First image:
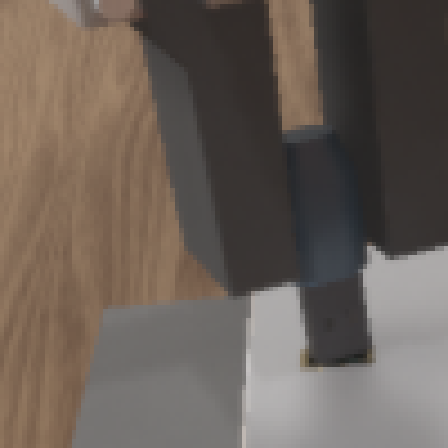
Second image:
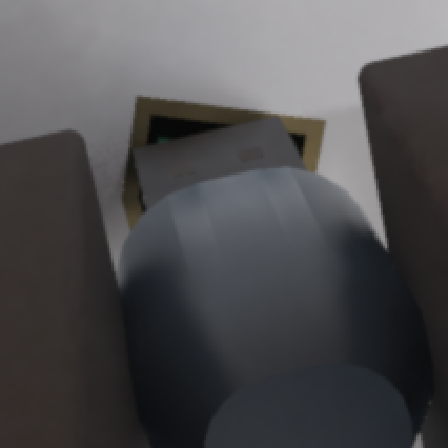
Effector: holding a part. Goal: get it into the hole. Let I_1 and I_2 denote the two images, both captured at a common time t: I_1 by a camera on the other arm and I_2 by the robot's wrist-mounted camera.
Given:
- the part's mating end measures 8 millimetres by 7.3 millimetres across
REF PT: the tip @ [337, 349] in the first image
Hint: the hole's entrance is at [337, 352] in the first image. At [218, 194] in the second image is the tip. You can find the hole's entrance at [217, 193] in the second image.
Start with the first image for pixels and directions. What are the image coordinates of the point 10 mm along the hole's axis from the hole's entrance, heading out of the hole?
[330, 286]
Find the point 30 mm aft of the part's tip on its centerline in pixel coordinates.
[304, 145]
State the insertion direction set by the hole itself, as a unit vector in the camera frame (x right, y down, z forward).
[0.10, 0.89, 0.45]
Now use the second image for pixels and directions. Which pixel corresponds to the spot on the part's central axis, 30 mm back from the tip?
[301, 426]
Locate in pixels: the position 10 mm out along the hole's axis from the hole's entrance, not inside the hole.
[230, 249]
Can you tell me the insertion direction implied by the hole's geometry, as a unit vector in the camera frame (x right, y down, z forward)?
[0.00, -0.37, 0.93]
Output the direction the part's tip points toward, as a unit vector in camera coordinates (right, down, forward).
[-0.04, -0.39, 0.92]
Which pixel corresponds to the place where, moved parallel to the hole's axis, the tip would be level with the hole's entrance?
[217, 192]
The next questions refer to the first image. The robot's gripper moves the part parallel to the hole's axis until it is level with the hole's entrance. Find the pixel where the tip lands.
[337, 352]
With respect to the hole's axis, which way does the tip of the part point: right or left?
Right
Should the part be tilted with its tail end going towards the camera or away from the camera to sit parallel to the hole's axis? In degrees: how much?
Towards, 1.3 degrees
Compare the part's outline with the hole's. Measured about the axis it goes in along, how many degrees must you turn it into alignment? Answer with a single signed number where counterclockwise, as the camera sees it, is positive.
-20.4 degrees
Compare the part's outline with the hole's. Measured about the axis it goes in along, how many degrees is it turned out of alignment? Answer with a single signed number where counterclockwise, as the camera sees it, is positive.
+20.4 degrees
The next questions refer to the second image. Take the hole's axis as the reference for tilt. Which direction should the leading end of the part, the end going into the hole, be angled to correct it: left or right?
right
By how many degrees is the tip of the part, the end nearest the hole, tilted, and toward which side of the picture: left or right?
2.1° to the left
